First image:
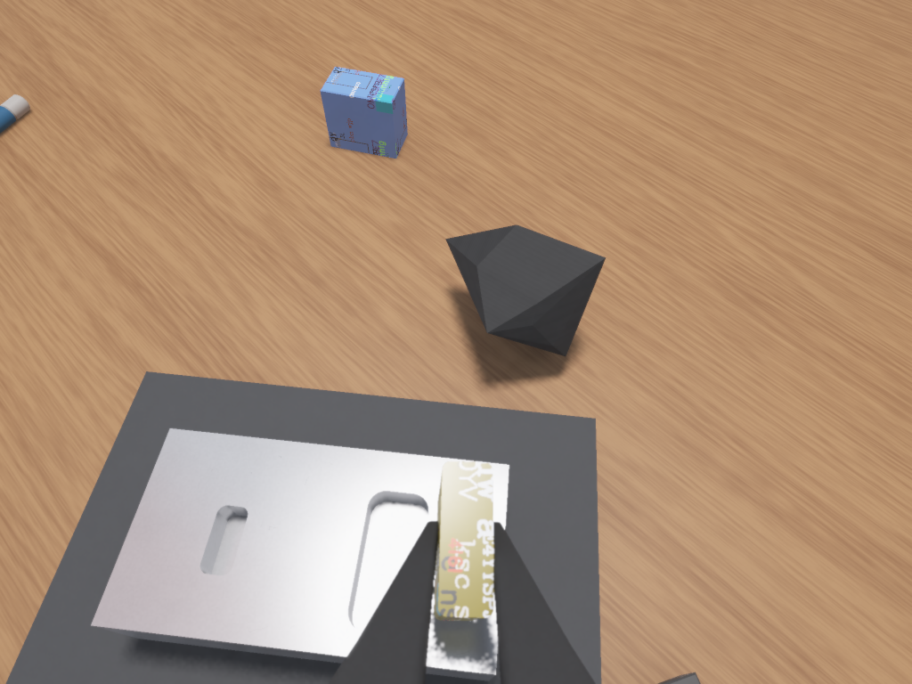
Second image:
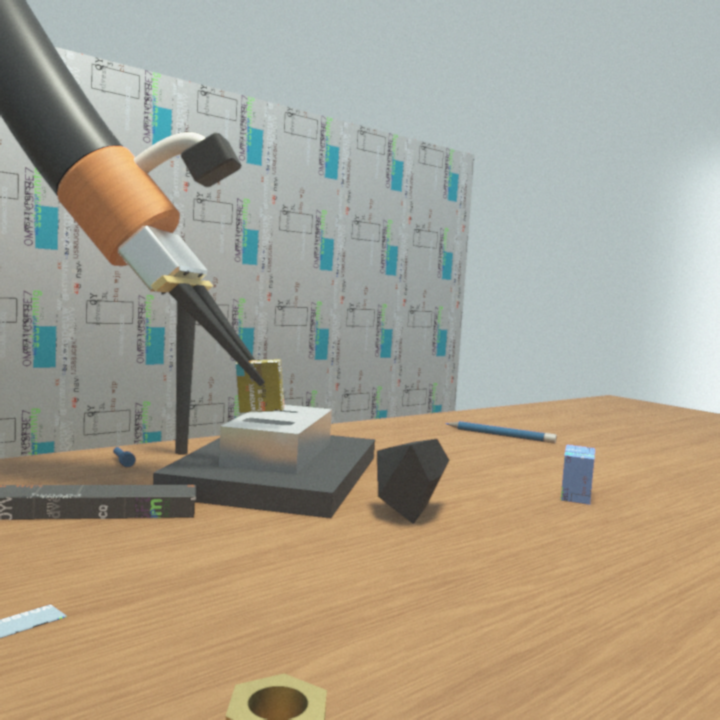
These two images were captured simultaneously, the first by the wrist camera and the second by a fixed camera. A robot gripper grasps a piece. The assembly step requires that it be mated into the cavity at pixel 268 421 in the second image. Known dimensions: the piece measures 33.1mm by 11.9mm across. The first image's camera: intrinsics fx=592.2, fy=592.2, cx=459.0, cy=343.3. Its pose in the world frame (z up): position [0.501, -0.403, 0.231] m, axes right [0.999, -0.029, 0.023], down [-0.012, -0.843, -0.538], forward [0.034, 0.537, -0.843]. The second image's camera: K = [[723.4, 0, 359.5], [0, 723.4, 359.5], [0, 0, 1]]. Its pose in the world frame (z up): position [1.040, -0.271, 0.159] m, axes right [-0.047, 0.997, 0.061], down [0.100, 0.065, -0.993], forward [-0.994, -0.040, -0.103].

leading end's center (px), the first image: (457, 555)
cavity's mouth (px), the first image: (390, 558)
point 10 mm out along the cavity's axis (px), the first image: (387, 550)
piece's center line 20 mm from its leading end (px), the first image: (461, 545)
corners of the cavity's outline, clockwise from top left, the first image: (370, 488), (431, 495), (412, 637), (343, 629)
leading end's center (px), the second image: (262, 410)
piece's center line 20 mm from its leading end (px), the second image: (260, 384)
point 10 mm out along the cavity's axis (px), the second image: (269, 408)
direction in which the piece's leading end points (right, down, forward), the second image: [0.06, 0.99, 0.13]
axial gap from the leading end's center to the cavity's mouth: 11.9 mm
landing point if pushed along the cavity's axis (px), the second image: (261, 426)
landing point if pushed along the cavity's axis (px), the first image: (456, 564)
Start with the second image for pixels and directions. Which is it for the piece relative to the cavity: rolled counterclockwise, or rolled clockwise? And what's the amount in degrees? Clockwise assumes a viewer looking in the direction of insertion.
5° counterclockwise
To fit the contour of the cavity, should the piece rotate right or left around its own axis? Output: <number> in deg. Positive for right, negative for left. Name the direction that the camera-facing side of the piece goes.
-5
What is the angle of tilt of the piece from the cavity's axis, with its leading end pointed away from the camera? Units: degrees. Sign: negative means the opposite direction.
+1
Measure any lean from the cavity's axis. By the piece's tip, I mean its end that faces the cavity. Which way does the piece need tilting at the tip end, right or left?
Left
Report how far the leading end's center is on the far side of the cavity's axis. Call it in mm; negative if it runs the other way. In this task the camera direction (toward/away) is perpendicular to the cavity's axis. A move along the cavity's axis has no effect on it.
-18.9
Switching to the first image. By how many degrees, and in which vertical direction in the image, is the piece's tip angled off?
7° up
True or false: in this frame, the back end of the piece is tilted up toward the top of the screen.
False
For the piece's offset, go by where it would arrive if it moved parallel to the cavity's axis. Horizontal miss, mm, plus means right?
19.6 mm
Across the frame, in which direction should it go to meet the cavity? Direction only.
left
